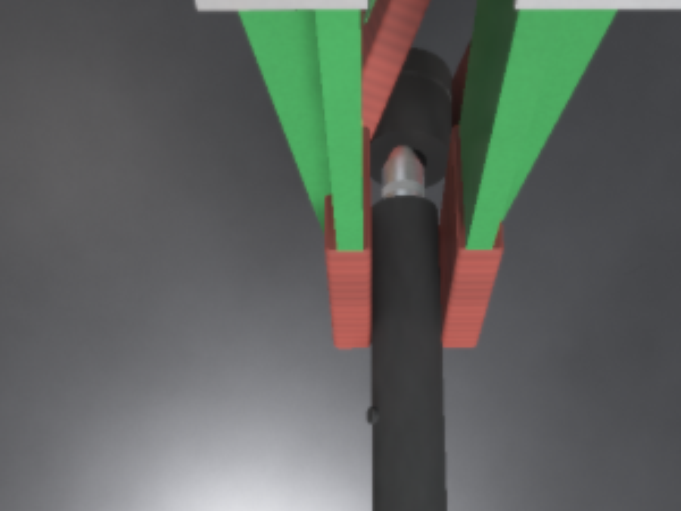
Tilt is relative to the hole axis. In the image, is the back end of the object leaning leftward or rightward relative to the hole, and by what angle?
Rightward, 3°

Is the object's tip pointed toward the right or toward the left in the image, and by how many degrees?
Toward the left, 3°

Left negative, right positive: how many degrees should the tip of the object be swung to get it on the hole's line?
3°

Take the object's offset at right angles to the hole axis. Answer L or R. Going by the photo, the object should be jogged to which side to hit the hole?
R

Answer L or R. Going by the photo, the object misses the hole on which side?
L

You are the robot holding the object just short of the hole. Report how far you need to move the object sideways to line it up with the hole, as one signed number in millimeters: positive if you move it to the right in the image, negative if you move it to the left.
+1 mm

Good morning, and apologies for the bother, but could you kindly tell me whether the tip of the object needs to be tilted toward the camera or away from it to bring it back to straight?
Away

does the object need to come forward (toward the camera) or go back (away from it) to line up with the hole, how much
back, 10 mm
